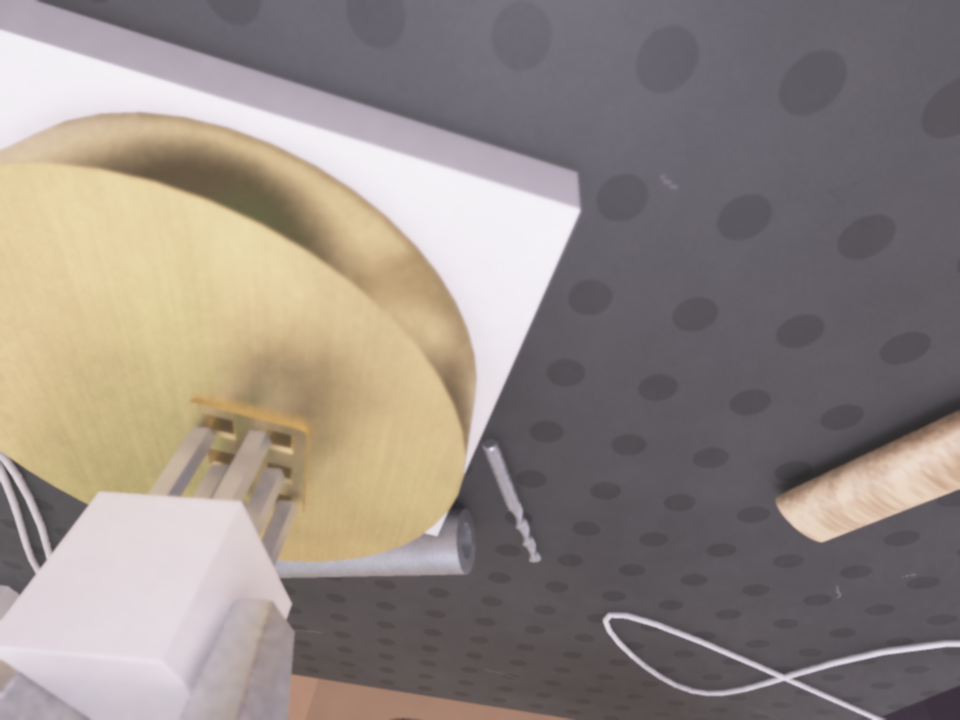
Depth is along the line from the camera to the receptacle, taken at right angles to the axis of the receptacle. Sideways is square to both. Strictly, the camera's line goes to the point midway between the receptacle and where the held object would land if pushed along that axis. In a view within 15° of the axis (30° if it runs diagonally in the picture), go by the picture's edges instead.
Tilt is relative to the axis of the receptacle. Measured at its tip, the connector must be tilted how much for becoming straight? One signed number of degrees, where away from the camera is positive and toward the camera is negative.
-3°

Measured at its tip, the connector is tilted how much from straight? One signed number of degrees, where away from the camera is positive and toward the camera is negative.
+3°

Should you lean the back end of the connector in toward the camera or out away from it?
away

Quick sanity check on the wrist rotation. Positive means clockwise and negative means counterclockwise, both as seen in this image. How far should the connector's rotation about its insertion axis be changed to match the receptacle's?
15°
